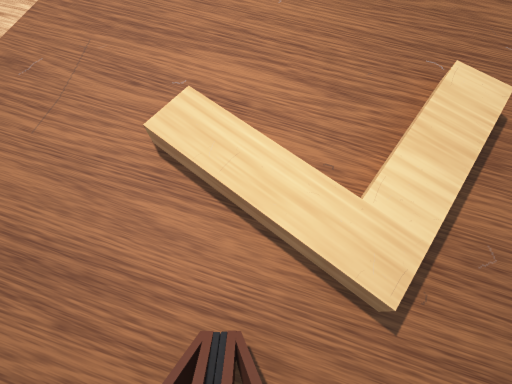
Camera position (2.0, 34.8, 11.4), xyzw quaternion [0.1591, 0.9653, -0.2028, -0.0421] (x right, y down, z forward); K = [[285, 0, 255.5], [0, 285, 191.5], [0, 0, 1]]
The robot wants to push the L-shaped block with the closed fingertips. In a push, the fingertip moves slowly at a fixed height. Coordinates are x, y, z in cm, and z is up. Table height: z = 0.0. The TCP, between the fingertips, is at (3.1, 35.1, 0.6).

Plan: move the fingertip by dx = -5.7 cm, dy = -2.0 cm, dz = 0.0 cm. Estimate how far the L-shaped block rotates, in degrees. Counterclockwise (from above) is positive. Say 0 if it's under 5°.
11

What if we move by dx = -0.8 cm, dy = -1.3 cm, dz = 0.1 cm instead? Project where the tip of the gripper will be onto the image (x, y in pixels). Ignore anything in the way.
(232, 292)
